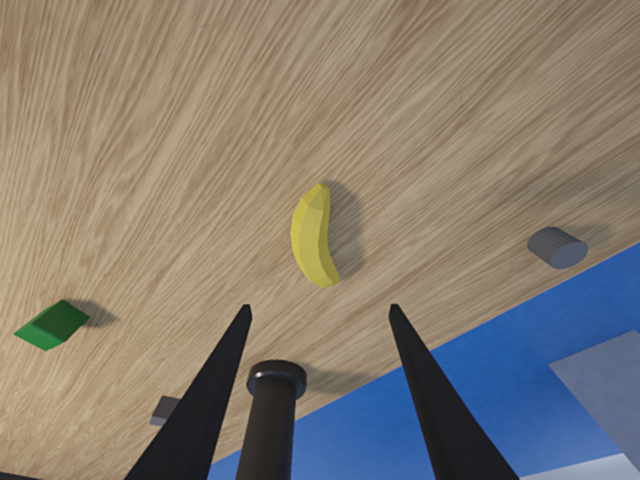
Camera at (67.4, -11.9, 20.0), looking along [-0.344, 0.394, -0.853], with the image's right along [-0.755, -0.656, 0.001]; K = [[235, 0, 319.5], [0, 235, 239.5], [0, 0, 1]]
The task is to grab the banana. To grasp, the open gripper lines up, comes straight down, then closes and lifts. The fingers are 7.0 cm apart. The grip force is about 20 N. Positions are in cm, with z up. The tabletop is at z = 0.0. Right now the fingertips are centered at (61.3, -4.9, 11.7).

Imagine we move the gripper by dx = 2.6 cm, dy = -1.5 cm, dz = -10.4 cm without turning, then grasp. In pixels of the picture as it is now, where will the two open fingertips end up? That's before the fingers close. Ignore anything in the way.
(265, 187) and (350, 186)

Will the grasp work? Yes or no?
No
